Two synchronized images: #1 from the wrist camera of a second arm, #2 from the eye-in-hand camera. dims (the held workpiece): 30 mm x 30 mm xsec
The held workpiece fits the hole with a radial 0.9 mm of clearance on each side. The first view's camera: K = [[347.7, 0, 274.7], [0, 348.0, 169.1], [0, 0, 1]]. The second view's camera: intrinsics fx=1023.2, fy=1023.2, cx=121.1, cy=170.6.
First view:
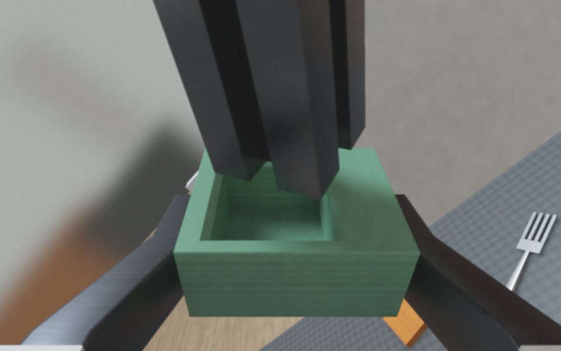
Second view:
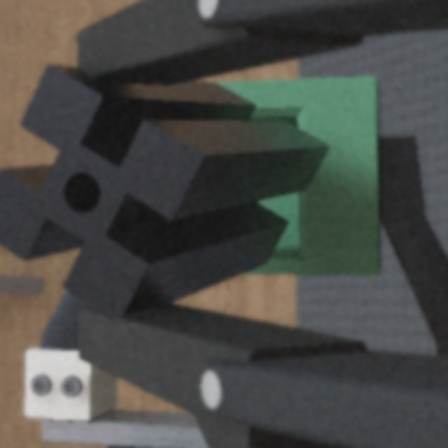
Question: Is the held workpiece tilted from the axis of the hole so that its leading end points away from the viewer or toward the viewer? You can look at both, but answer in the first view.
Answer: Away
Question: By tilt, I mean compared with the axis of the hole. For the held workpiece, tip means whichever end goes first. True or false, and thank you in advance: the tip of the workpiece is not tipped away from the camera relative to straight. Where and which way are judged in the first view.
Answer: False
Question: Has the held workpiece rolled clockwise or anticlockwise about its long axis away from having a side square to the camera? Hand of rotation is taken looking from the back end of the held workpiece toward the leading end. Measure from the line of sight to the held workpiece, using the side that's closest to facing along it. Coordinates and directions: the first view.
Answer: Clockwise
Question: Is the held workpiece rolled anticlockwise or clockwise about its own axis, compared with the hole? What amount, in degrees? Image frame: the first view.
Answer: Clockwise, 29.8 degrees
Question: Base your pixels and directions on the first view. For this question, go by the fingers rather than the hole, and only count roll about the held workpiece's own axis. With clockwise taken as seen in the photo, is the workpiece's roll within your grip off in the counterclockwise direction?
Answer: No
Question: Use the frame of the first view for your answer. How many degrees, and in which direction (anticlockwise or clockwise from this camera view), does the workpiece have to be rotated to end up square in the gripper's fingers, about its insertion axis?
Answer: 30.1°, anticlockwise
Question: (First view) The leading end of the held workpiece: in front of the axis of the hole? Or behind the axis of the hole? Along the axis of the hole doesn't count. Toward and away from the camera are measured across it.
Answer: Behind
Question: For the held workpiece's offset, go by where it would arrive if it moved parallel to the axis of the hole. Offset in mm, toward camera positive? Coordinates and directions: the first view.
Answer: -2.5 mm
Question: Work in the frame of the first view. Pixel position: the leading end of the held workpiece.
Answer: (291, 149)
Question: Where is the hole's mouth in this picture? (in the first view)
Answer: (273, 193)
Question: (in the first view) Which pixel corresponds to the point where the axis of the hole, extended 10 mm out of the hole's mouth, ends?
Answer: (273, 164)
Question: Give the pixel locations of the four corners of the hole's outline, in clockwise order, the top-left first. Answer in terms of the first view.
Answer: (224, 161), (323, 161), (338, 234), (208, 234)
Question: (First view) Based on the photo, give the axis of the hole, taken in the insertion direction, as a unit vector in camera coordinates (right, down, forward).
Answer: [0.00, 0.81, 0.58]
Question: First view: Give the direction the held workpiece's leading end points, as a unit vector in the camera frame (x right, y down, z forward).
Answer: [0.17, 0.77, 0.62]
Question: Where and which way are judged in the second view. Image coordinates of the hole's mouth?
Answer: (230, 183)
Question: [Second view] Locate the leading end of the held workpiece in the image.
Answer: (241, 172)
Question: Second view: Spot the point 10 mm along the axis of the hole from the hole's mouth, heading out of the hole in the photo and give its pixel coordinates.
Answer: (222, 183)
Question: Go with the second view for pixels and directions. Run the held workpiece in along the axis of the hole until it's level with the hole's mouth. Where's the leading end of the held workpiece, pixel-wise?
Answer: (249, 173)
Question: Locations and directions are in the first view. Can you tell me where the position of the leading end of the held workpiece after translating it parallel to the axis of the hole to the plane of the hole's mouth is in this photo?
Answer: (290, 188)
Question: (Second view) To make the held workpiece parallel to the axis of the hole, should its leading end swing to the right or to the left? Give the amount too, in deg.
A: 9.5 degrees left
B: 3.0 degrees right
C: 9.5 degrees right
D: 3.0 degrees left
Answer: A
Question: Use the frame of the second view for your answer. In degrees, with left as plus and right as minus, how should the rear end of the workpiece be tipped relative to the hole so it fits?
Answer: -9.5°
